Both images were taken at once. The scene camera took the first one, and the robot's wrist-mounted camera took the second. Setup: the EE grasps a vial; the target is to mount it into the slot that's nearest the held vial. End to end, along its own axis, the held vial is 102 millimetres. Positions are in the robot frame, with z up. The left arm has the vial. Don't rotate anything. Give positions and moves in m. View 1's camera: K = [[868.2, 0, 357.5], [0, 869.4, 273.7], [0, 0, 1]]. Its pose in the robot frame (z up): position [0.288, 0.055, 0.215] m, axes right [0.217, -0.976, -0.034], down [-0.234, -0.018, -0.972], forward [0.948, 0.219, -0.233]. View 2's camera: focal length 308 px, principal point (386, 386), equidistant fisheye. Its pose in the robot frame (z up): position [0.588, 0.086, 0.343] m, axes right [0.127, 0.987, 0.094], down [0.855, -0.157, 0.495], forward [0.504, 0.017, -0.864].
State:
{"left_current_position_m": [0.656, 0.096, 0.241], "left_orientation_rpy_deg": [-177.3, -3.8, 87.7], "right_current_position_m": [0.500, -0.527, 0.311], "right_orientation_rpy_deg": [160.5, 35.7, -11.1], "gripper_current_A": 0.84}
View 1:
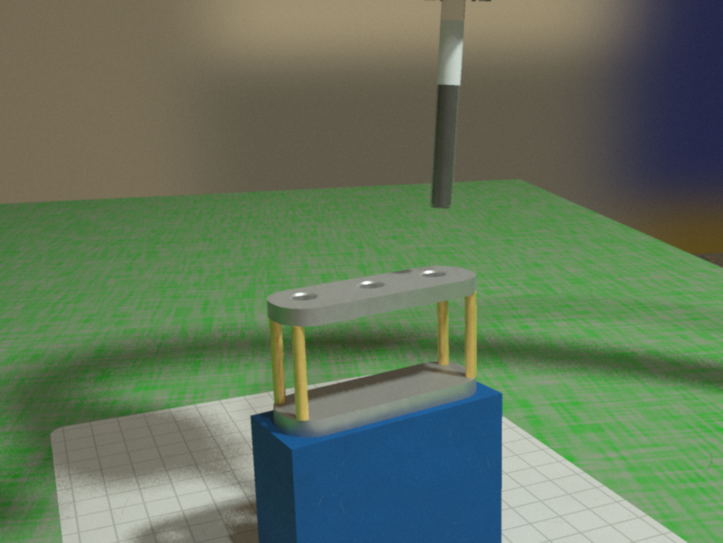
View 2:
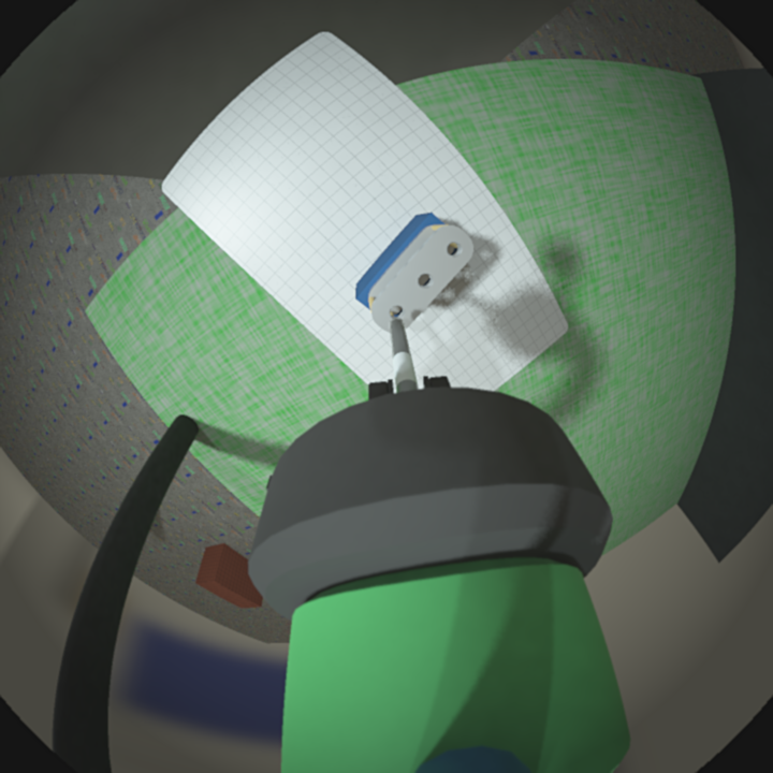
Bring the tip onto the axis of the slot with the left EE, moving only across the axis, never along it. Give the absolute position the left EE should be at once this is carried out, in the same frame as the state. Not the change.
[0.658, 0.100, 0.241]
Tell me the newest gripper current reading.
0.84 A
